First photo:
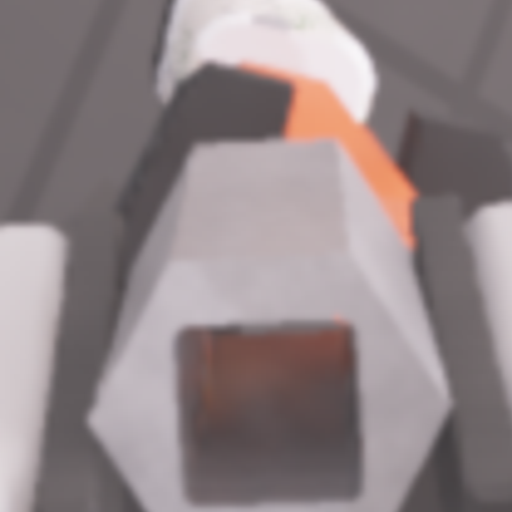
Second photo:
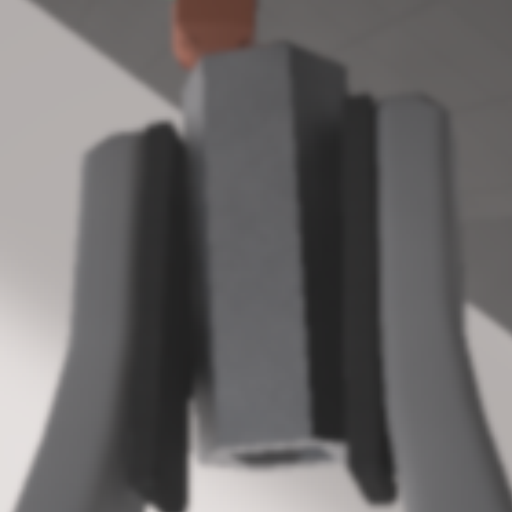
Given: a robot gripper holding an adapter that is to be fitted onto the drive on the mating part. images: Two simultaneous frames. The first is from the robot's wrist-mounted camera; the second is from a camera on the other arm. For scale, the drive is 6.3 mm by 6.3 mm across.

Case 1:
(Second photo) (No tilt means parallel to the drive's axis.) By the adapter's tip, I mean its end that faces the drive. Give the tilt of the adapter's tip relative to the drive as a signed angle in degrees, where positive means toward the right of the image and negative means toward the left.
-4°

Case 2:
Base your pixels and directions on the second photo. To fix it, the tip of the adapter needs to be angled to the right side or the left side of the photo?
It needs to be angled to the right side.

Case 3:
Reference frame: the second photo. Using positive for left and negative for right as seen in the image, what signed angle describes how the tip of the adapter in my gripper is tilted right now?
4°

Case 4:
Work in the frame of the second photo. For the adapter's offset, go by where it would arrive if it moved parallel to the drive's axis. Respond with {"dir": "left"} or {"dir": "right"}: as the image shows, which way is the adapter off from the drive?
{"dir": "right"}

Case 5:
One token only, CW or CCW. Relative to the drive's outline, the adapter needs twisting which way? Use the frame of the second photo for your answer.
CW

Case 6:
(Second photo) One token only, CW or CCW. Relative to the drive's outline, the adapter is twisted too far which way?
CCW
